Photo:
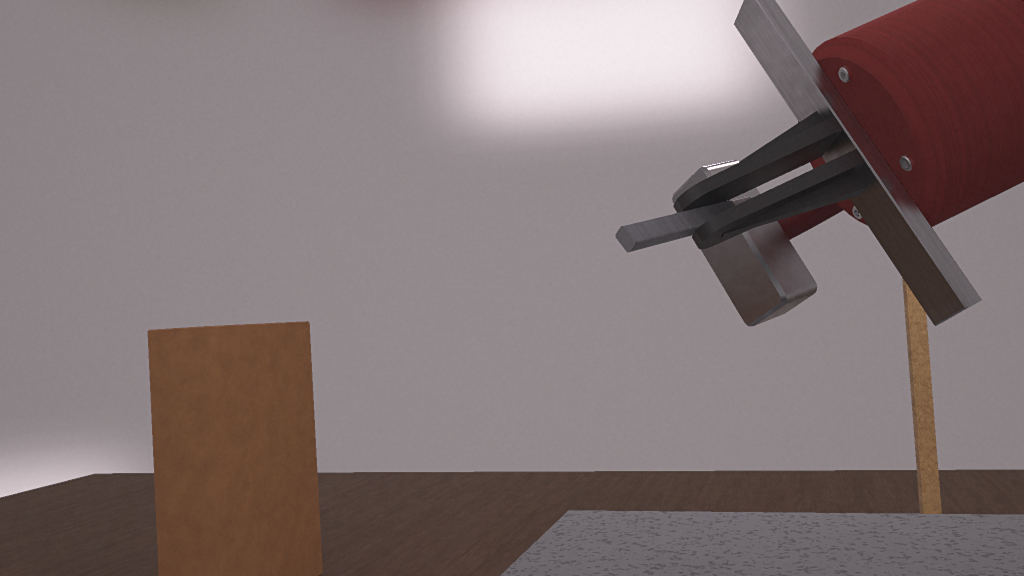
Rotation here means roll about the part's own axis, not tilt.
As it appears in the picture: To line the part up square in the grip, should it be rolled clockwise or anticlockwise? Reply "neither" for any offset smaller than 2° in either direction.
Clockwise
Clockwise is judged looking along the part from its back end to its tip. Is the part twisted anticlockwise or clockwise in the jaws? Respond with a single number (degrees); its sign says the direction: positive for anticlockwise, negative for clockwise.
-9
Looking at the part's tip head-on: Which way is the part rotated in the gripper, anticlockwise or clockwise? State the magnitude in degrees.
Anticlockwise, 9°
